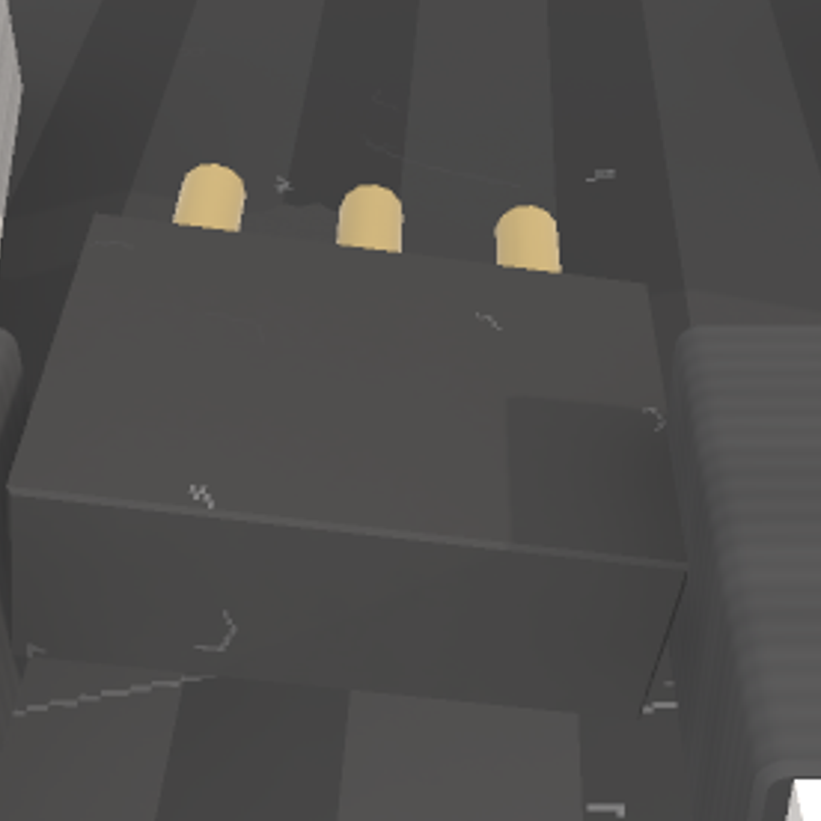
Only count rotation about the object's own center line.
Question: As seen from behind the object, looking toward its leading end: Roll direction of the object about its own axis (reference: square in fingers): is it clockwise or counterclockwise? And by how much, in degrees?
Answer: Clockwise, 9°
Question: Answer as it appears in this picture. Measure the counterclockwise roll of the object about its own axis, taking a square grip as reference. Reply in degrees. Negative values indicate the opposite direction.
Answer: -9
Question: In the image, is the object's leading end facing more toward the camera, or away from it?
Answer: Away
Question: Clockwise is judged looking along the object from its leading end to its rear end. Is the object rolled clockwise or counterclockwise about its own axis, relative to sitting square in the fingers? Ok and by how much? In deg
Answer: Counterclockwise, 9°
